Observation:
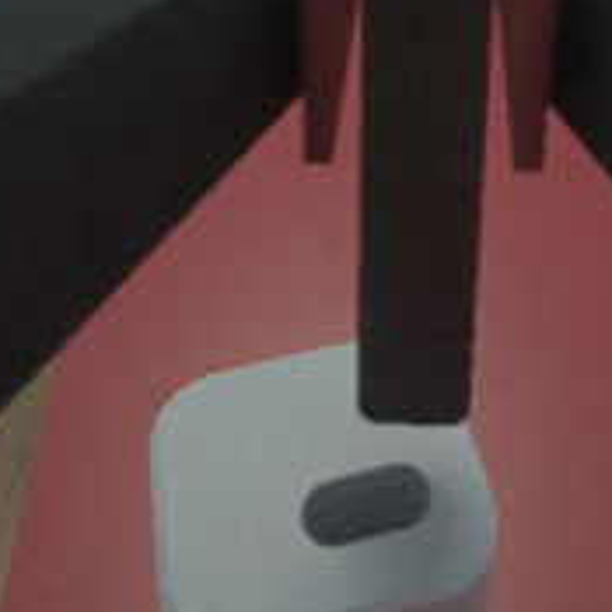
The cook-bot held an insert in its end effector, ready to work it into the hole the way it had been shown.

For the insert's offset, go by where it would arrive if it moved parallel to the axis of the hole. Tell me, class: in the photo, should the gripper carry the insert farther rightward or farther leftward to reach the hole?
It should carry it farther leftward.
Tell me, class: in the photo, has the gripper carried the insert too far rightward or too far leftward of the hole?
It has carried it too far rightward.
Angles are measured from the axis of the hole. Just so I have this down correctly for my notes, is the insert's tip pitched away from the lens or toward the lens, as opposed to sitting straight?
Toward
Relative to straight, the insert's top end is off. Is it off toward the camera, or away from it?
away
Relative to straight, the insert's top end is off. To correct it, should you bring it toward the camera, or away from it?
toward
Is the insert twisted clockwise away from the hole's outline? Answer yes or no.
Yes
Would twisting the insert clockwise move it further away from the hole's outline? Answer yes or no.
Yes
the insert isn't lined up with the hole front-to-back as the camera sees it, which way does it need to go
forward, toward the camera
